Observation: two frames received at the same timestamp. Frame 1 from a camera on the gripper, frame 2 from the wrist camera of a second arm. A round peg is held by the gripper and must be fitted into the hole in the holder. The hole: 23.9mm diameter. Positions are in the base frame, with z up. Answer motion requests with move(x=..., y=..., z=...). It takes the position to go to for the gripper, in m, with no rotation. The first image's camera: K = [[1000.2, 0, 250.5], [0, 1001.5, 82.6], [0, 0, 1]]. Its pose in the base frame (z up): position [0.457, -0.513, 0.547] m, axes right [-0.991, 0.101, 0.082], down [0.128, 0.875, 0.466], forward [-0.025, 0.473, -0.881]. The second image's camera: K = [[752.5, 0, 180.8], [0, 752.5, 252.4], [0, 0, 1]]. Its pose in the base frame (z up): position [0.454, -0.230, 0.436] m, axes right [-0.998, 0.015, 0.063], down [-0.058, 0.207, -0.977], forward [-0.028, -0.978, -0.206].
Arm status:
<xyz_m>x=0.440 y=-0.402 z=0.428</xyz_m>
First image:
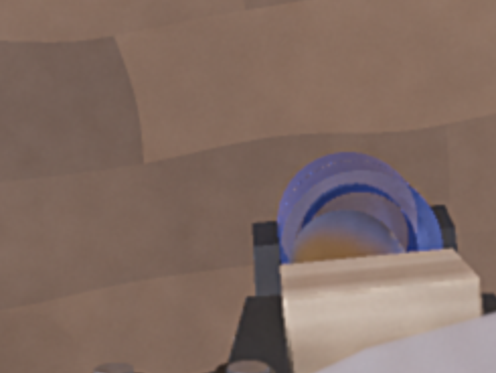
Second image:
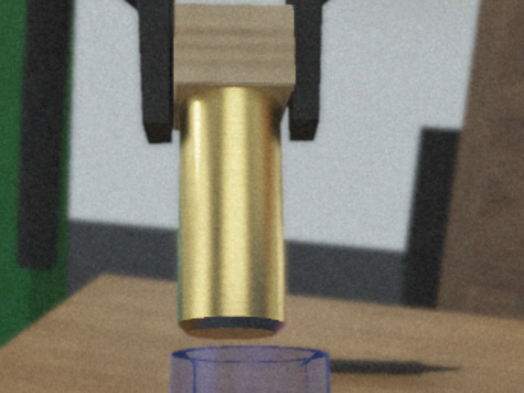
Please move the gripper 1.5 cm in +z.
move(x=0.440, y=-0.402, z=0.443)
